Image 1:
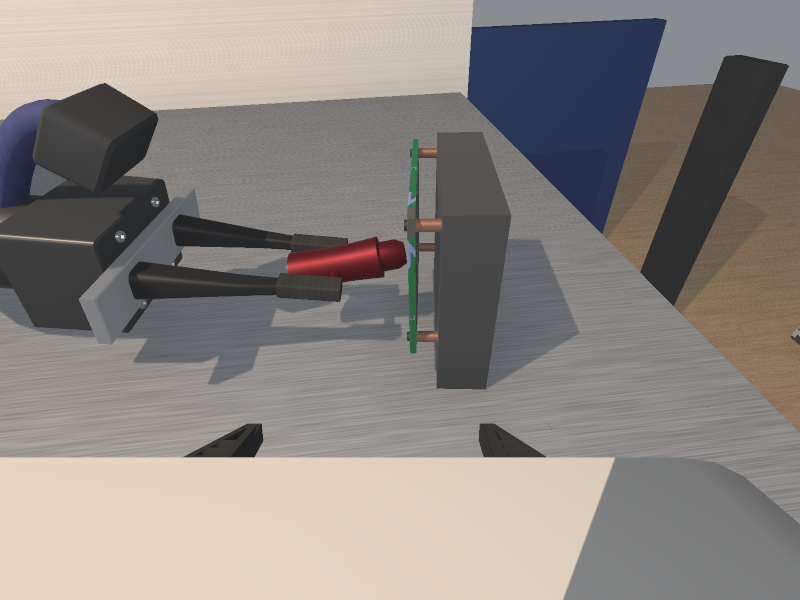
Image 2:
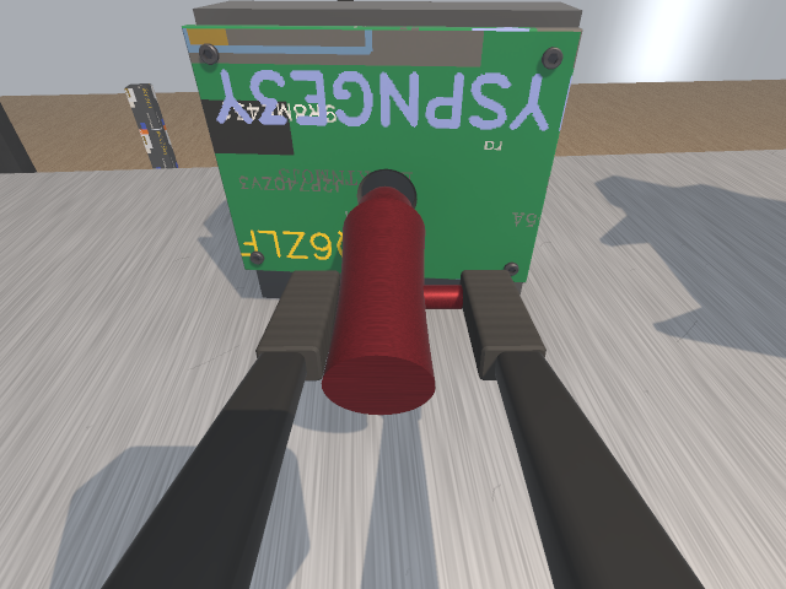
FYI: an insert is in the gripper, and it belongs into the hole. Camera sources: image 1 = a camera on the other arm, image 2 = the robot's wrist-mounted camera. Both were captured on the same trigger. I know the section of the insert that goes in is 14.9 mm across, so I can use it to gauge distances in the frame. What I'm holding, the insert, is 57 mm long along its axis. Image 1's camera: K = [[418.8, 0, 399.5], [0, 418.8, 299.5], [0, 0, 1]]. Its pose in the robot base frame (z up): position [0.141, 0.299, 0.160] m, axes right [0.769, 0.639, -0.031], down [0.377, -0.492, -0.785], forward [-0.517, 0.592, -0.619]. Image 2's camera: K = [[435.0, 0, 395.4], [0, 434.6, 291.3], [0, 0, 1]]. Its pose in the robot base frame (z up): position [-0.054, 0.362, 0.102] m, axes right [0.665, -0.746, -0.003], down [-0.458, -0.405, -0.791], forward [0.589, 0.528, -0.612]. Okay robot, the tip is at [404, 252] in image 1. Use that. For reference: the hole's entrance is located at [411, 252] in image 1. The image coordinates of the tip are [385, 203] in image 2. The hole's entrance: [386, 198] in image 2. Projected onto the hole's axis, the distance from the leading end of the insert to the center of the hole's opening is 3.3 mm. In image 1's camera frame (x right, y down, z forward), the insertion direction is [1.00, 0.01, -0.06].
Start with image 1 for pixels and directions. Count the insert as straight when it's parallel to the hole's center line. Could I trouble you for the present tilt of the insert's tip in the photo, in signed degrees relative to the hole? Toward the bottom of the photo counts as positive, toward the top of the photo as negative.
-10°
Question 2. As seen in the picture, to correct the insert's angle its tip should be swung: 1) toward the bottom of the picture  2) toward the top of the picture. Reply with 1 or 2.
1
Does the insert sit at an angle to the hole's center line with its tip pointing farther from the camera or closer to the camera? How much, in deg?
1° closer
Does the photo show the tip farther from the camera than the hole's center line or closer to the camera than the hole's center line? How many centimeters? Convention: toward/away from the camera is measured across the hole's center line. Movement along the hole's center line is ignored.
0.0 cm
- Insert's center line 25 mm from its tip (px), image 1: [356, 261]
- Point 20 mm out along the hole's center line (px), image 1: [371, 252]
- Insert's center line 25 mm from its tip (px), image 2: [383, 266]
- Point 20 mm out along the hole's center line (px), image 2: [378, 234]
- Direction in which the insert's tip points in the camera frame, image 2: [0.00, -0.73, 0.68]
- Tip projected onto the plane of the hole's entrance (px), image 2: [386, 197]
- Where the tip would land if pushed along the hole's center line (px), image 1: [411, 252]
